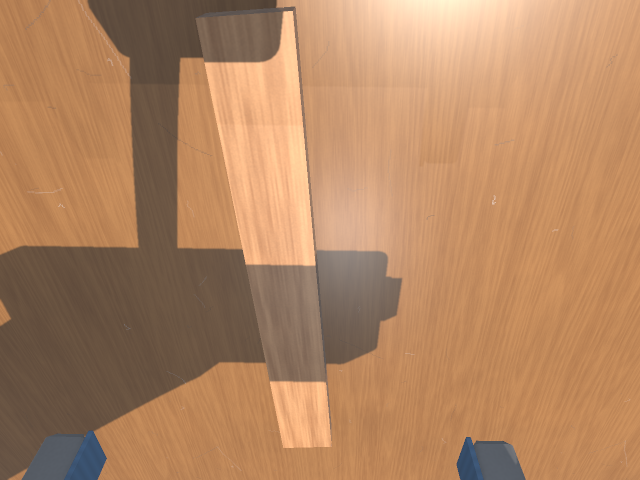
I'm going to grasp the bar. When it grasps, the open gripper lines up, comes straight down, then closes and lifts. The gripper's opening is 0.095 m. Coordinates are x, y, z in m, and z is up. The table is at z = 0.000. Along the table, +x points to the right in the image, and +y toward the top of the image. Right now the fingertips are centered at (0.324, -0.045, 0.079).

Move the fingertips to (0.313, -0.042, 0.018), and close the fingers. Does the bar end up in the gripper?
No

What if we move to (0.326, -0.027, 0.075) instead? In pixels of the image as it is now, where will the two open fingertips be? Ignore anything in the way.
(98, 385) and (481, 392)

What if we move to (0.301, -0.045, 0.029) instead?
(101, 310) and (361, 314)

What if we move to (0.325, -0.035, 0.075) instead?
(101, 407) and (468, 413)

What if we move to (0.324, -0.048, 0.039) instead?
(154, 339) and (428, 343)

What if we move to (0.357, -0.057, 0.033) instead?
(255, 342) and (512, 346)

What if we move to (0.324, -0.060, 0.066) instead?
(133, 430) and (440, 435)

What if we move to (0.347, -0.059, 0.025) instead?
(232, 330) and (477, 334)
